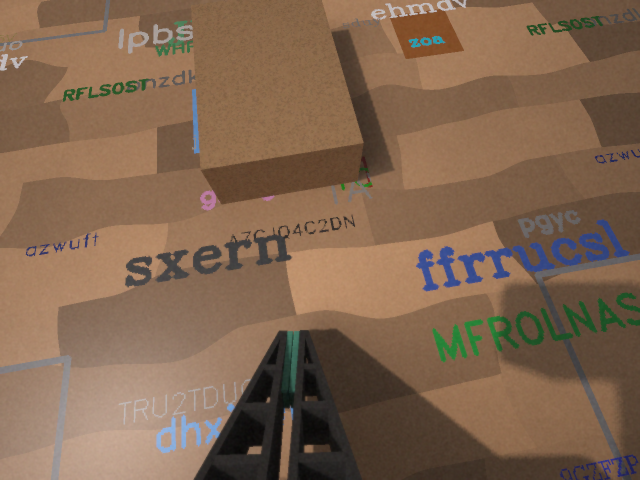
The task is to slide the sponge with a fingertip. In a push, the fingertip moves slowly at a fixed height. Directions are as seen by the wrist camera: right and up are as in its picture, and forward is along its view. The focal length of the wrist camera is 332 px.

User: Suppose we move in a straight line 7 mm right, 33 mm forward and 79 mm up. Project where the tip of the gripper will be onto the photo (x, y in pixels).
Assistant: [315, 129]

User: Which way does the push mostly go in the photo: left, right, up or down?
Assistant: up

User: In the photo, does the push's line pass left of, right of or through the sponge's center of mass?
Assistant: Right of it

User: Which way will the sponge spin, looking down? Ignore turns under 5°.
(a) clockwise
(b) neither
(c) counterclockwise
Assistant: c

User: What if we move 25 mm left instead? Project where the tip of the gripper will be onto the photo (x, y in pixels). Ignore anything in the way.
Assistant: [218, 338]
